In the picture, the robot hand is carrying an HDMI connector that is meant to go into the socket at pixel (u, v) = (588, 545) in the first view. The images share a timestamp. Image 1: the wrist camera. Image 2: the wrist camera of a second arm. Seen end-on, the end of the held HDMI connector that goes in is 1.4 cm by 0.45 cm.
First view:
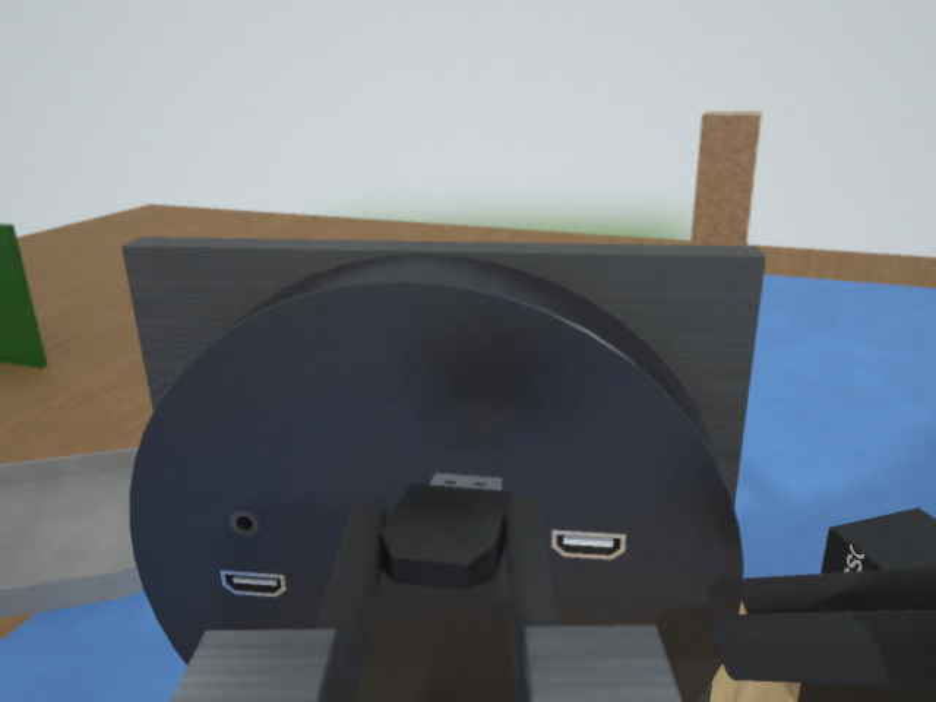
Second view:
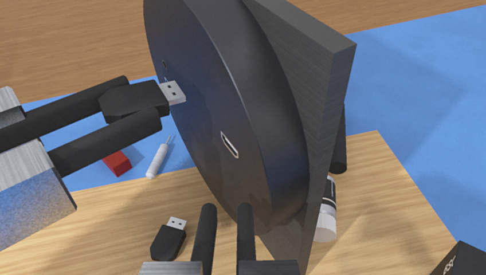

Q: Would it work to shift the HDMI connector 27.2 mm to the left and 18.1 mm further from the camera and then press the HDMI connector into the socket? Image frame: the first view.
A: Not yet. That move goes the wrong way. Swing the HDMI connector's back end 3° to the right and 7° further from the camera, pivoting on its tip. Move the HDMI connector 27.2 mm to the right and 18.1 mm further from the camera. Then slide it straight in.
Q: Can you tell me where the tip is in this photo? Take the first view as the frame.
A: [468, 485]
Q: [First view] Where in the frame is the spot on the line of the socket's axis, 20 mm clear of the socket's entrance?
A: [588, 604]
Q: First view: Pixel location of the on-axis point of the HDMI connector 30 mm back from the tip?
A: [436, 556]
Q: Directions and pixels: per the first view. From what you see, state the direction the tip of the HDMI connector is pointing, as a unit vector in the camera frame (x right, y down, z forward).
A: [0.17, -0.24, 0.96]
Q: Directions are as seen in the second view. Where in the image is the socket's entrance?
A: [229, 145]
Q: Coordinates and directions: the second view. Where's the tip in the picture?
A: [180, 92]
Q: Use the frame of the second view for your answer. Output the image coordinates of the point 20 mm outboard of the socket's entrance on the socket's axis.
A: [191, 163]
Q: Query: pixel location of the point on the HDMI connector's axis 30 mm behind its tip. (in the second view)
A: [115, 107]
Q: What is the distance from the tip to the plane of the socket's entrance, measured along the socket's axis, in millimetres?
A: 10.3 mm
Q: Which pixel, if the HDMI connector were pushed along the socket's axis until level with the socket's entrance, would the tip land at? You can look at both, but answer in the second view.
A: [200, 84]
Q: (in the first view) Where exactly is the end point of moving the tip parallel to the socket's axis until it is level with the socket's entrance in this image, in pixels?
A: [475, 460]
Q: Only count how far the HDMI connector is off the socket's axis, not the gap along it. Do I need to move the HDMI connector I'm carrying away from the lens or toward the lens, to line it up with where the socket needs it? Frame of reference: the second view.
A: I need to move it toward the lens.
